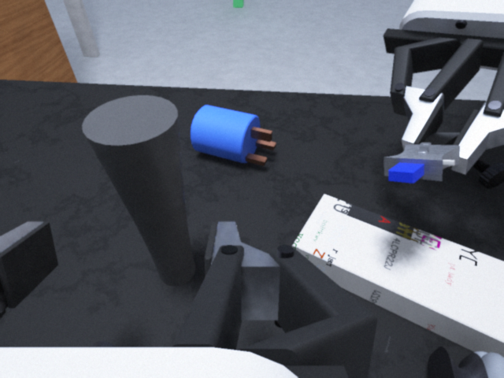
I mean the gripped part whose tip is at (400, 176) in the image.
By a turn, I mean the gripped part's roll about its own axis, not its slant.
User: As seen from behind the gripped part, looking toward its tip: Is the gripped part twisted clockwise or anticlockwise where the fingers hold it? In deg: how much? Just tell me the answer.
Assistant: 16 deg clockwise

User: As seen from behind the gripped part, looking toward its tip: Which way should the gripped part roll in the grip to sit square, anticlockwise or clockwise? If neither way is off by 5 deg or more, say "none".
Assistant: Anticlockwise

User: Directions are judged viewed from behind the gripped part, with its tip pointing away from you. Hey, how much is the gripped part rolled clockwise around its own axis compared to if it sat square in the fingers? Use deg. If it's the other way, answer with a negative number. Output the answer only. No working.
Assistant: 16

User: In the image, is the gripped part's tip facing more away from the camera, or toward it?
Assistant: Toward
